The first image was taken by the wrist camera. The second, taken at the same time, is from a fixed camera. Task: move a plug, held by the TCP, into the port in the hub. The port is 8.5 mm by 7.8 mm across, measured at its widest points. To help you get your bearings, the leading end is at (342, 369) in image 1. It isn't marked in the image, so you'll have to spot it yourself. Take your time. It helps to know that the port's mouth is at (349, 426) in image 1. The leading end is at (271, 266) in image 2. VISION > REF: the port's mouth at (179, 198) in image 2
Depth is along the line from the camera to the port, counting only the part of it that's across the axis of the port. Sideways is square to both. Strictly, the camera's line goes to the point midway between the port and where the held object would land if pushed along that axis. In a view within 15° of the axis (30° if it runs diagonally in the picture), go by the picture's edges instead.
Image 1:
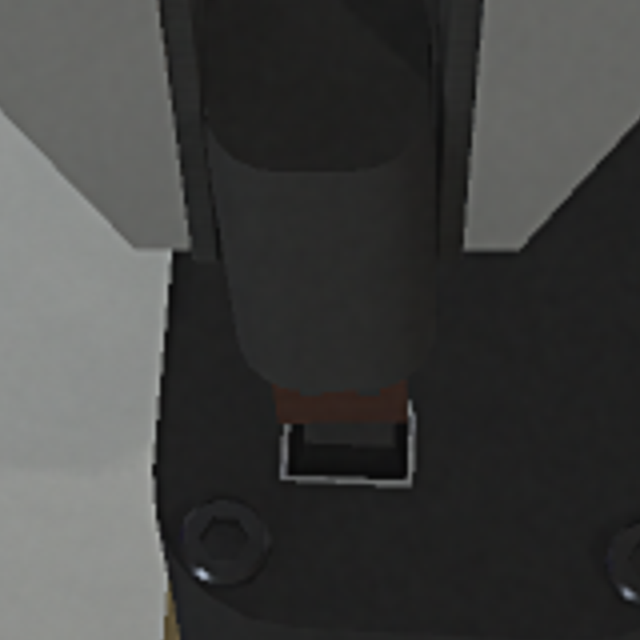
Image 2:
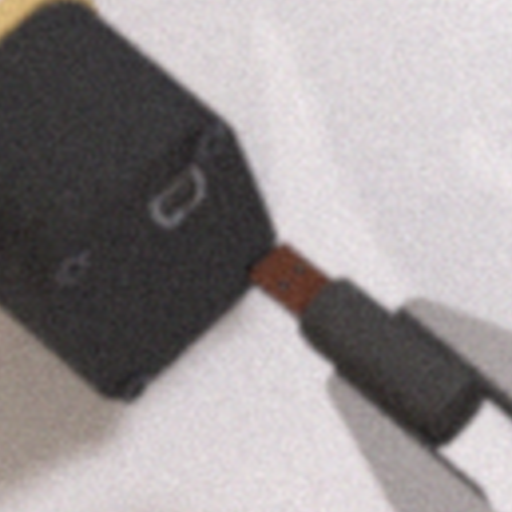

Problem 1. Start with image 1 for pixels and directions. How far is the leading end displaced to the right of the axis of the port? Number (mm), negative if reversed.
-0.4
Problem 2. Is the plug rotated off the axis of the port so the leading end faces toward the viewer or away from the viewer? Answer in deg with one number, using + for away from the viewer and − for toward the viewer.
0
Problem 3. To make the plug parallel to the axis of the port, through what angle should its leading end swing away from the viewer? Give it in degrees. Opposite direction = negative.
0
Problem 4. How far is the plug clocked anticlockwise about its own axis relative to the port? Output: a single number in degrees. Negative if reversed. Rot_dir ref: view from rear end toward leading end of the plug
3
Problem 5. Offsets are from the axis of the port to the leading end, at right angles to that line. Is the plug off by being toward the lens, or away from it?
Toward the lens, 4.8 mm.
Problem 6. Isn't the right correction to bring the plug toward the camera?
No
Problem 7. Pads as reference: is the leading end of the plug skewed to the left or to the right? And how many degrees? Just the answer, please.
right, 2 degrees
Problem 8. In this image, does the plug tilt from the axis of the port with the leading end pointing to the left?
no
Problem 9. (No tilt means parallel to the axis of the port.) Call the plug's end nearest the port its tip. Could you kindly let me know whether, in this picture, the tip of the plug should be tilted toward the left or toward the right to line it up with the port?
The tip should be tilted toward the left.
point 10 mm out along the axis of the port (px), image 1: (349, 373)
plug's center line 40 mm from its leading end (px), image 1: (317, 68)
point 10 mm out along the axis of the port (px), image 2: (221, 234)
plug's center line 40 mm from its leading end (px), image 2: (454, 412)
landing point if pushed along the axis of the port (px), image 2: (173, 184)
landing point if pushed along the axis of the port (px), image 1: (344, 490)
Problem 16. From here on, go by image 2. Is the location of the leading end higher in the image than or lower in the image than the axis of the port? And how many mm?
higher, 1.1 mm
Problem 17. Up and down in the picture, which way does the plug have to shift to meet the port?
Down
